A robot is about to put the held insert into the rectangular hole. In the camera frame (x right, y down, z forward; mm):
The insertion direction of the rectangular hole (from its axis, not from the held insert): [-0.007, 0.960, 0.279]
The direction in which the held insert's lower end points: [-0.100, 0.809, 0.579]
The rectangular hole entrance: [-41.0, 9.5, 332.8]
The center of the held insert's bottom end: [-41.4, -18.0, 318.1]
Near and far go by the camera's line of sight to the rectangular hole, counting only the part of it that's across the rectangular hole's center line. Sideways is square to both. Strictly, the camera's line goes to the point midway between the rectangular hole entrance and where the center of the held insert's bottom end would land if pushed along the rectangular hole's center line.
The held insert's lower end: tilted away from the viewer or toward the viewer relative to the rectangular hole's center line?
Away
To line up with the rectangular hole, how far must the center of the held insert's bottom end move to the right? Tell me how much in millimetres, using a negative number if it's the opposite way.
1.4
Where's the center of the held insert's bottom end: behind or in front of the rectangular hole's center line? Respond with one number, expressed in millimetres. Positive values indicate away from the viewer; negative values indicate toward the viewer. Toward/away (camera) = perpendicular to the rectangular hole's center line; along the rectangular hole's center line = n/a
-6.3
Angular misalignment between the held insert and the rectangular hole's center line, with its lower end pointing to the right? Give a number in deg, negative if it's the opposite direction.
-3
